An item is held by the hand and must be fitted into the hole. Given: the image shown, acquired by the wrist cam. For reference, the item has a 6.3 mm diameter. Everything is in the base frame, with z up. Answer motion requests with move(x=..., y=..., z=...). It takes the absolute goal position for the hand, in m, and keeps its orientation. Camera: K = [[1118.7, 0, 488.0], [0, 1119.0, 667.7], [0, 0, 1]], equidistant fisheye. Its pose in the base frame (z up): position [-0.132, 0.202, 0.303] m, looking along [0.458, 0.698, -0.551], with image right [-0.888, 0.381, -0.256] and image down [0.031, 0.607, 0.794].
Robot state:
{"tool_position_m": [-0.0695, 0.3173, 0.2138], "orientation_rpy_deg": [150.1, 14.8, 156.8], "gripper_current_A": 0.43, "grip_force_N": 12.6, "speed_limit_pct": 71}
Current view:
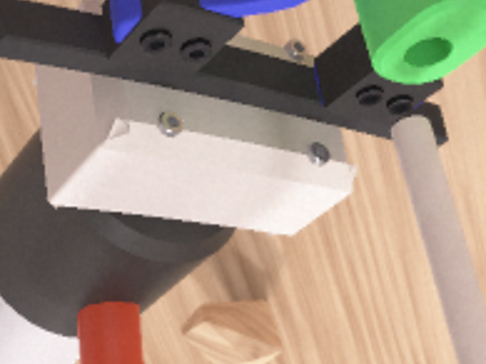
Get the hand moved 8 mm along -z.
move(x=-0.0695, y=0.3173, z=0.2058)
